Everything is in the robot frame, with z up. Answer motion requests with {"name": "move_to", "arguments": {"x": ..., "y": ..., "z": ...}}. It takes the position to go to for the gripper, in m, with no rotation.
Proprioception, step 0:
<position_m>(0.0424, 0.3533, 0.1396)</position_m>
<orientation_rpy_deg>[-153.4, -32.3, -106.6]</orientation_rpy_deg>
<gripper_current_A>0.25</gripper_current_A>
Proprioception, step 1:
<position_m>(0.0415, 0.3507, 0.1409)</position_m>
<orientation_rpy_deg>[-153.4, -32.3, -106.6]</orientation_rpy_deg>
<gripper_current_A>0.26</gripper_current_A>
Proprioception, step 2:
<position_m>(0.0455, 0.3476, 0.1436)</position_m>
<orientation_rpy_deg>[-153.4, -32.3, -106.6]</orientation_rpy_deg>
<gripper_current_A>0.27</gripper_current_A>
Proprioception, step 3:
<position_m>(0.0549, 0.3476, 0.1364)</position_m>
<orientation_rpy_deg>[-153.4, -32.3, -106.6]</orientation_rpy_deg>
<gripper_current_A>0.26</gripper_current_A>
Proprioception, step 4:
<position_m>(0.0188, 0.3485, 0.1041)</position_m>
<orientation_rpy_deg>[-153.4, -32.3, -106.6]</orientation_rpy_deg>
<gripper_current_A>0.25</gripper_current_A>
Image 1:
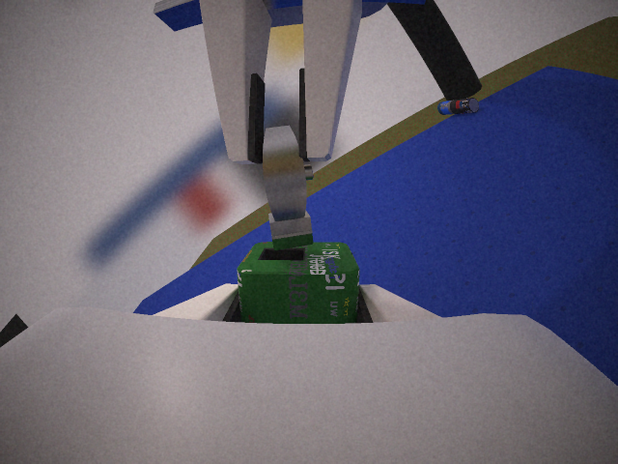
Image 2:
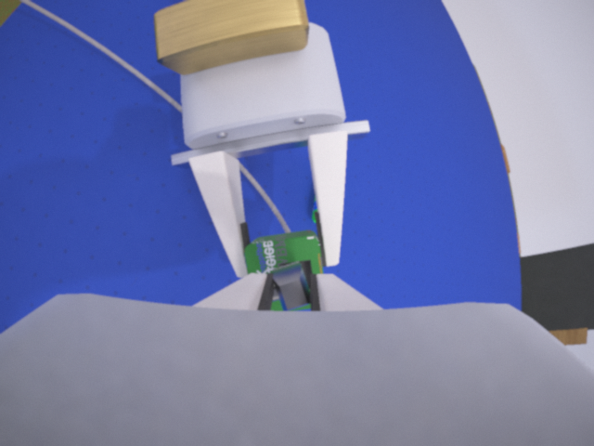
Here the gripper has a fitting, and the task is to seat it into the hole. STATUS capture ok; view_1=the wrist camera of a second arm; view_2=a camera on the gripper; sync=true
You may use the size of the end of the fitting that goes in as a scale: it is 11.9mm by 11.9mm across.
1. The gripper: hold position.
{"name": "move_to", "arguments": {"x": 0.0188, "y": 0.3485, "z": 0.1041}}
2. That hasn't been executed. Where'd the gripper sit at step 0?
(0.0424, 0.3533, 0.1396)
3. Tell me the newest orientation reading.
[-153.4, -32.3, -106.6]
